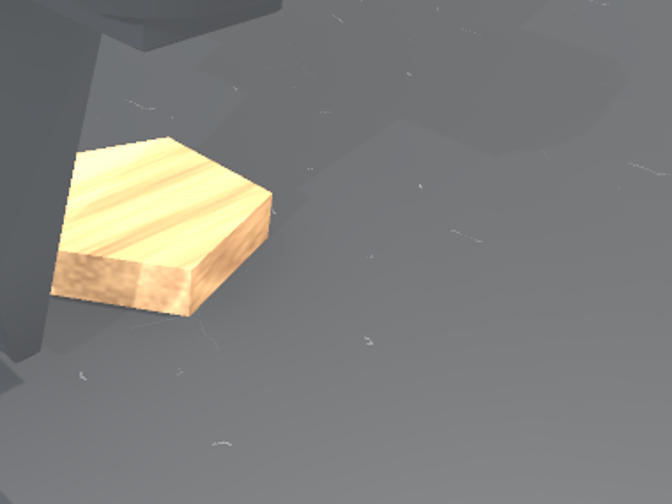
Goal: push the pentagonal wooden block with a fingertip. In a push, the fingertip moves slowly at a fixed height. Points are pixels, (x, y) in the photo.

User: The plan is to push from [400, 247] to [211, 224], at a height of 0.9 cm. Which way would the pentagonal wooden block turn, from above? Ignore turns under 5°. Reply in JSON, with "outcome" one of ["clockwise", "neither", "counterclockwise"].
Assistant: {"outcome": "neither"}
